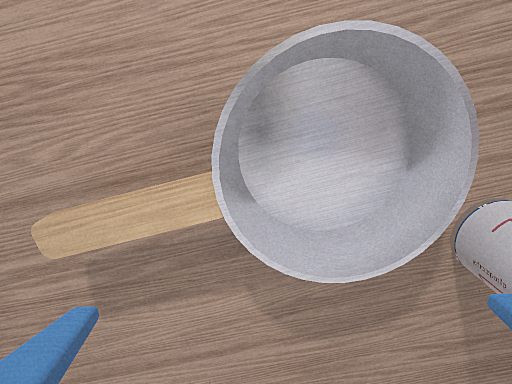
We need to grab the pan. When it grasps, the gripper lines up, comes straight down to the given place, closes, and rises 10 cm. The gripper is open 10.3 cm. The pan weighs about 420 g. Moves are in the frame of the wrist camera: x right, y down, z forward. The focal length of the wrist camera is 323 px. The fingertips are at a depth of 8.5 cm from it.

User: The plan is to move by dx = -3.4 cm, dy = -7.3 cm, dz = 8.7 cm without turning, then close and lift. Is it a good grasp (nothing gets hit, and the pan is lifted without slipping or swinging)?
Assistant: No.
